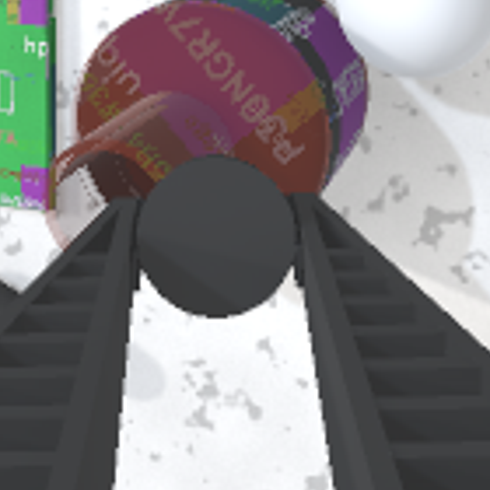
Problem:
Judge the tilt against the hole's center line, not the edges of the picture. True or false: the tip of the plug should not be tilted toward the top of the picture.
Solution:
False

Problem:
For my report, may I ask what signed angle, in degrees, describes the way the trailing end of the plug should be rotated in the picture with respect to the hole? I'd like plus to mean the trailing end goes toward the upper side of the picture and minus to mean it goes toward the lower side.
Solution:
-13.0°

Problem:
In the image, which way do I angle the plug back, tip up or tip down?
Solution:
Tip up

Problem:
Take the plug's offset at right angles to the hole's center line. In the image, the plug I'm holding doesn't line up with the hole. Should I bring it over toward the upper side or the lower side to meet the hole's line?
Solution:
lower

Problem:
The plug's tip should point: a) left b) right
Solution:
b

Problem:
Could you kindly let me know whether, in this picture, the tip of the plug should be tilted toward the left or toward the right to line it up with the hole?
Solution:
The tip should be tilted toward the right.

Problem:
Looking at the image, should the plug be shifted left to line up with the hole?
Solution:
Yes
